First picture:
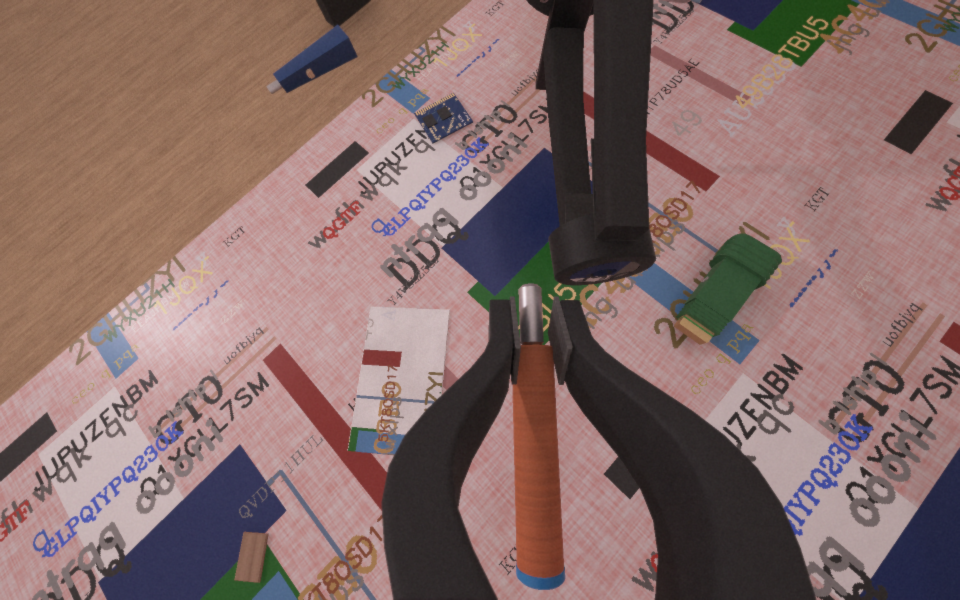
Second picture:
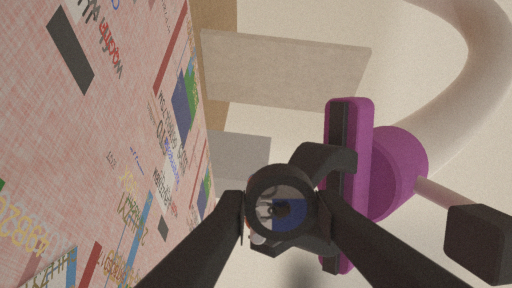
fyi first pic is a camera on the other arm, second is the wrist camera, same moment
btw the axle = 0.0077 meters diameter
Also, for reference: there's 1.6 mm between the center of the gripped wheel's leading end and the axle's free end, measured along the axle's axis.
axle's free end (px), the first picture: (529, 285)
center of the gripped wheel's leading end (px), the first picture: (603, 272)
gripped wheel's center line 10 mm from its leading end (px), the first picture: (598, 243)
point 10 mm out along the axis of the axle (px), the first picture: (528, 257)
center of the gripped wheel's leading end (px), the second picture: (279, 194)
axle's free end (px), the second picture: (258, 238)
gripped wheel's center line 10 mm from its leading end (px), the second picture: (280, 204)
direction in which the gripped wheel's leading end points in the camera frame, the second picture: [0.00, -0.30, 0.96]
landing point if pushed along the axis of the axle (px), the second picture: (279, 193)
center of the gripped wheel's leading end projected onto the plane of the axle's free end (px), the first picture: (604, 277)
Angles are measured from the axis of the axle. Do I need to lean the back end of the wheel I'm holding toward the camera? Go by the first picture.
No.
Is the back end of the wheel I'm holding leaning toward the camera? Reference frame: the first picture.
Yes.
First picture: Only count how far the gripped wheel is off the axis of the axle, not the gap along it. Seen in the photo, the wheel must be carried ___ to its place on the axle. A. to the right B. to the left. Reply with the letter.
B
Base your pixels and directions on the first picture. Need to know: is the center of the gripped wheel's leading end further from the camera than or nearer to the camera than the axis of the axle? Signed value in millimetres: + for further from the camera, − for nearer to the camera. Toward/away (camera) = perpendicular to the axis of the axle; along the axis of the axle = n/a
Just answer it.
-3.5
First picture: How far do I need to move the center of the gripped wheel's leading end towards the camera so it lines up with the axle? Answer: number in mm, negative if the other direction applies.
-3.5
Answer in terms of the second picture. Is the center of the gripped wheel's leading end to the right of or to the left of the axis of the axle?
right
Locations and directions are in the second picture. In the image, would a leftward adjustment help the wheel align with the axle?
Yes
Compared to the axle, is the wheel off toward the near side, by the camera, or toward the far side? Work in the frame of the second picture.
Toward the near side, 21.1 mm.
